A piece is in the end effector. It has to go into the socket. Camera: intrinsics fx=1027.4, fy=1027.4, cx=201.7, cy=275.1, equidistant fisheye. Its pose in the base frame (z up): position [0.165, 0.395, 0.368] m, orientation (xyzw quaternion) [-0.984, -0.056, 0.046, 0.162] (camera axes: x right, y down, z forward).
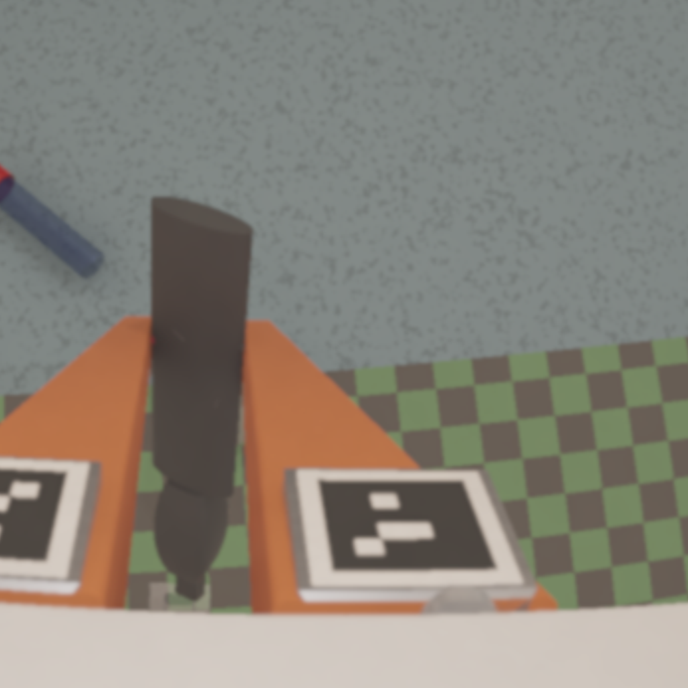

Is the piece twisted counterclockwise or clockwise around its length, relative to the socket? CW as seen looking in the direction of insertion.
clockwise

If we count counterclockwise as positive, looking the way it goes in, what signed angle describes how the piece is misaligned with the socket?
-27°

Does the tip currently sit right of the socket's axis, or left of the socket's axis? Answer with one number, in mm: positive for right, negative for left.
1

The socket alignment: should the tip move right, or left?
left

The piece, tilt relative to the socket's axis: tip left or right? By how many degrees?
0°

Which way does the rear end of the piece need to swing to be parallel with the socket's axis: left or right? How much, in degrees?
0°

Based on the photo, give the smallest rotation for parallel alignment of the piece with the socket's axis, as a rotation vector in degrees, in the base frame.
[-4, 0, 0]

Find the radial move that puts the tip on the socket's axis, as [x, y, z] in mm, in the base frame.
[-1.7, 1.7, -1.3]

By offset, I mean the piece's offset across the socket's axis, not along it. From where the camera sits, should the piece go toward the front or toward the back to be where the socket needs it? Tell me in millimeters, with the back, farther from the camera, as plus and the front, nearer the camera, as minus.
+2 mm

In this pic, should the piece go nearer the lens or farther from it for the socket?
Farther

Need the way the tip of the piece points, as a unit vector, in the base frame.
[-0.02, -0.54, -0.84]

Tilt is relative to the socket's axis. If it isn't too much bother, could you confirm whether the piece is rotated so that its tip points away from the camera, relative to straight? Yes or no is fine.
Yes

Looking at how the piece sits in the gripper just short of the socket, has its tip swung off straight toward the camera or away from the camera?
Its tip has swung 4° away from the camera.
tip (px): (188, 593)
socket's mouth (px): (179, 599)
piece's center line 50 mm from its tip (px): (195, 368)
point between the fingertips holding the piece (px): (197, 336)
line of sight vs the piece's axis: 34°
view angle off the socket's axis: 38°
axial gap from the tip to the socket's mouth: 5 mm
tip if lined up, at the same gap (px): (179, 581)
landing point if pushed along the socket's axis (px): (188, 611)
